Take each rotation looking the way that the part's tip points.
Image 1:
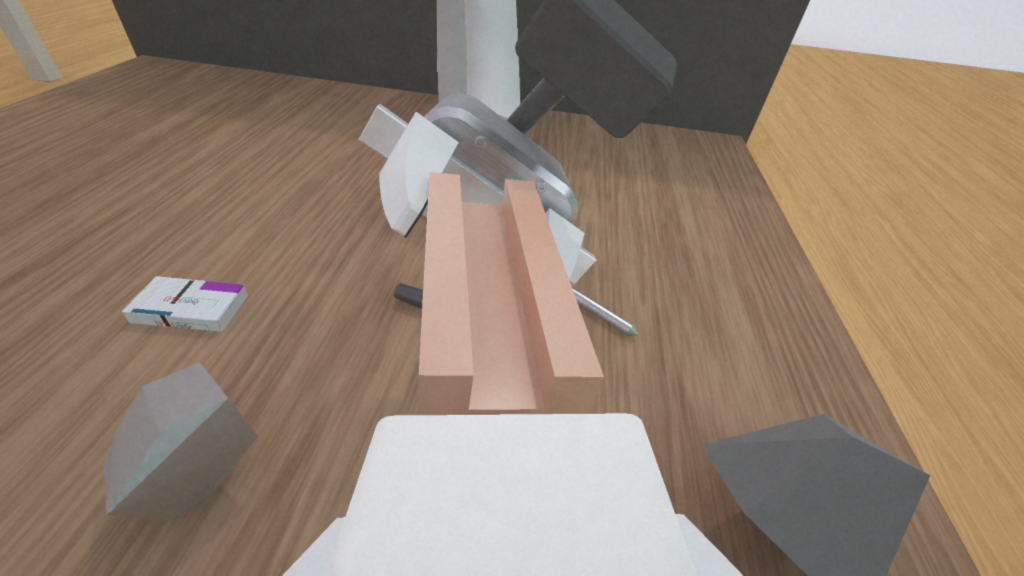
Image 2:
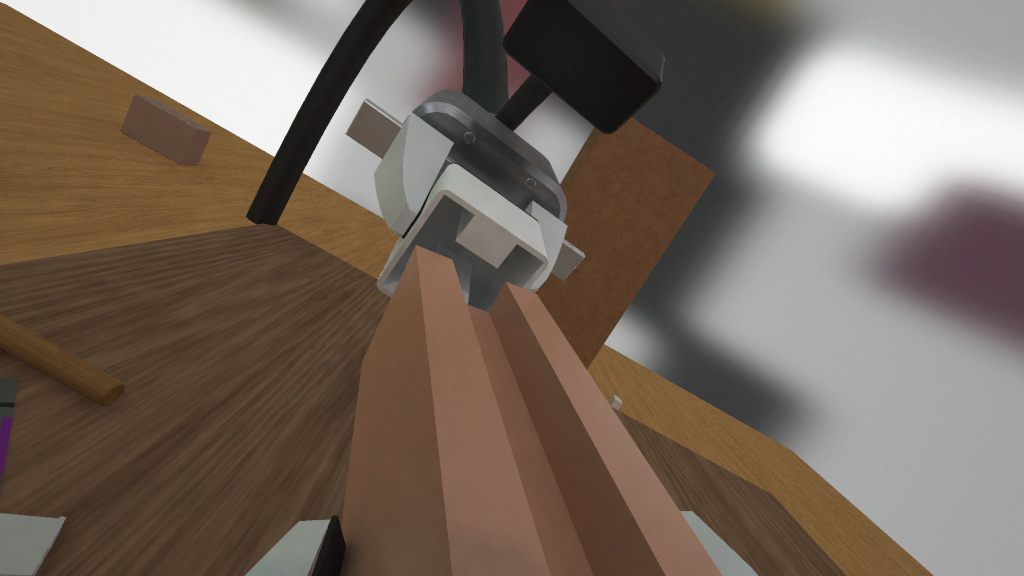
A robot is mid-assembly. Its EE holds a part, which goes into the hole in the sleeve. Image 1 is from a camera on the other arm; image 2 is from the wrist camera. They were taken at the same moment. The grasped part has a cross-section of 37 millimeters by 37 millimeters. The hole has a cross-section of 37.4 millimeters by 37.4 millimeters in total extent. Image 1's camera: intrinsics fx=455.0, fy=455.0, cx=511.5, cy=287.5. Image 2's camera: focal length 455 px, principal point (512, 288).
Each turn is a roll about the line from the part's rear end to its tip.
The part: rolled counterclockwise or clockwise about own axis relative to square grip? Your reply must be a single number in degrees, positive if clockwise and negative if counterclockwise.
28
